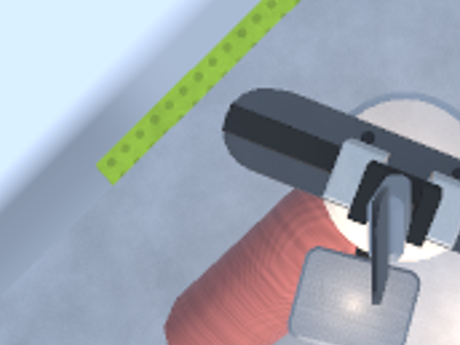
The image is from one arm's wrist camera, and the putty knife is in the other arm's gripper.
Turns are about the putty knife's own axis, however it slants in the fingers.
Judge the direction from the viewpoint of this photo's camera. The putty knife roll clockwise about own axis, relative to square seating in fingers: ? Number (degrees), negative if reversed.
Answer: -22
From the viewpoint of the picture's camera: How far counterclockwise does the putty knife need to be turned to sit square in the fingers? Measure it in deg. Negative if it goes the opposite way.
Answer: -22
